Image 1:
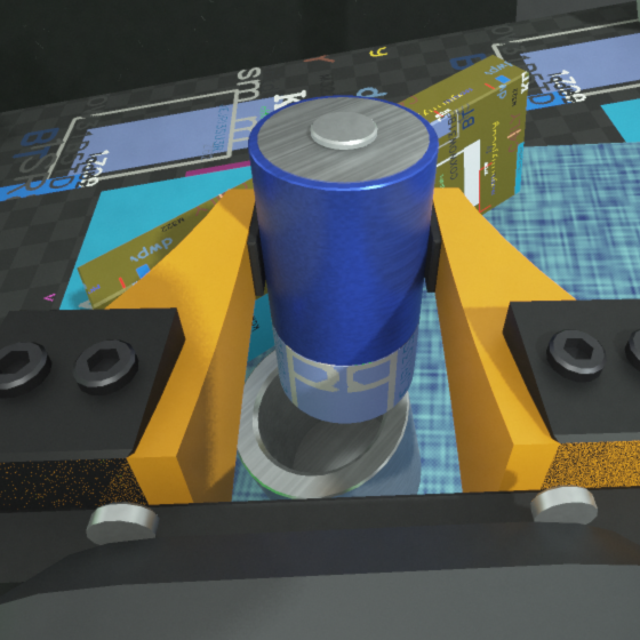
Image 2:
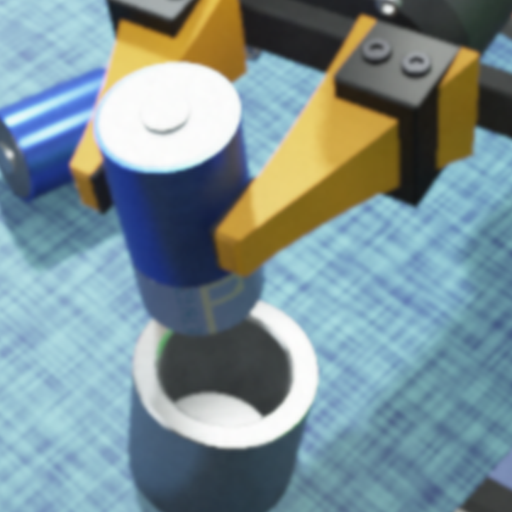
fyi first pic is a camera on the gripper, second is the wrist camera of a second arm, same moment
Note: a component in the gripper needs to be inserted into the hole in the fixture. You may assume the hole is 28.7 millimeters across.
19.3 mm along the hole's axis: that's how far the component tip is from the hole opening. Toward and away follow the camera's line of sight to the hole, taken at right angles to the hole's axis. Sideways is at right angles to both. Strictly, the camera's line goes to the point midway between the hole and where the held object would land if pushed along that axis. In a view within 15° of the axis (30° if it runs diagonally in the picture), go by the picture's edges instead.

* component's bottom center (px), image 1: (346, 364)
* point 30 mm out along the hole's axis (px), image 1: (286, 330)
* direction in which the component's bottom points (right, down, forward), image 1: [-0.03, 0.78, 0.63]
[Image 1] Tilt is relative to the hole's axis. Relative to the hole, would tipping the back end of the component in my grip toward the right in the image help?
No
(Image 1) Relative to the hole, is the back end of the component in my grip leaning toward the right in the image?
Yes
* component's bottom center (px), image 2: (202, 283)
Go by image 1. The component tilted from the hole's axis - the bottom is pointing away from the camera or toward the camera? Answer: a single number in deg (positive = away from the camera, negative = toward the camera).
-4
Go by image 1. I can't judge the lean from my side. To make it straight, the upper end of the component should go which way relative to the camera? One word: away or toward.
toward
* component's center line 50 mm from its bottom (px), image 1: (344, 134)
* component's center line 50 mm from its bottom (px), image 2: (165, 115)
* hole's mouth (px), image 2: (225, 366)
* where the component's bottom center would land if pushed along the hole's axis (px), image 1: (361, 409)
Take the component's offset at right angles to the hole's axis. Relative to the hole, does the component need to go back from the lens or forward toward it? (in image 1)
Back from the lens, 5.1 mm.
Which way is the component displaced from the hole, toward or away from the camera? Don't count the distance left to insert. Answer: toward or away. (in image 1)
toward
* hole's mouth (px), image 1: (320, 405)
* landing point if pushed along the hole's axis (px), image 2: (195, 337)
